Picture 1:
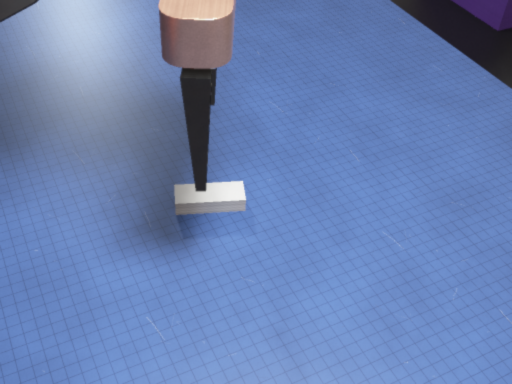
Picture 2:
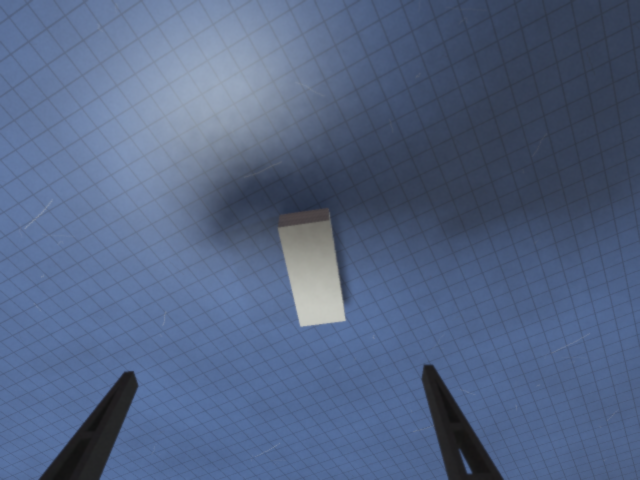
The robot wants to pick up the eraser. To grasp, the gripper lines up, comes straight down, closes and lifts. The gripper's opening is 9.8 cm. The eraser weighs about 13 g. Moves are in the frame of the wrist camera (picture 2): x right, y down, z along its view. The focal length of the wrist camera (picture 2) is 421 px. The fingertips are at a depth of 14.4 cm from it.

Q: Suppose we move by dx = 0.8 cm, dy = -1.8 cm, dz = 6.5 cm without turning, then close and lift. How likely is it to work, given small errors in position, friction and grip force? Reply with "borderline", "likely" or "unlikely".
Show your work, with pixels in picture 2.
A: Open fingertips: (209, 299) and (406, 295)
Their height above the table: 0.8 cm
Way in: clear.
The fingers overlap it by 0.5 cm from their tips.
Width at the pads: 2.2 cm
Once gripped, the pads press on it head-on.
Weight: about 13 g
Center of mass: (313, 269), 1.5 cm horizontally from the middle of where it's gripped
The pads can hold that.
Answer: likely
